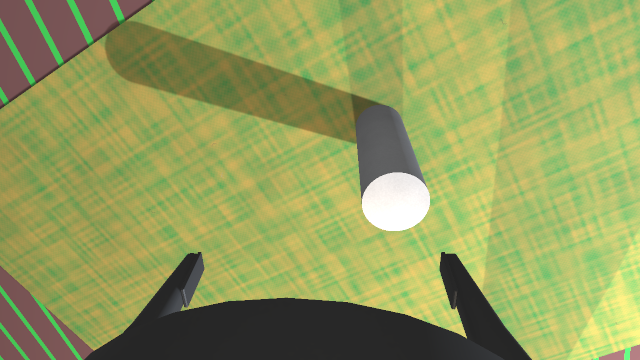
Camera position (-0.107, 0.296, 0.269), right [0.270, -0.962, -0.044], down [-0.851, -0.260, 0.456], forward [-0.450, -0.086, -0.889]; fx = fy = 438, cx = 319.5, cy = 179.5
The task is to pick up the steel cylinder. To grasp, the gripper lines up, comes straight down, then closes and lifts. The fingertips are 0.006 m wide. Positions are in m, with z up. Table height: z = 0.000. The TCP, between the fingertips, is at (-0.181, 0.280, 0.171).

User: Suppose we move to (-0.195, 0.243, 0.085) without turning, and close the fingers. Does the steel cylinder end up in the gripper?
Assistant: Yes.
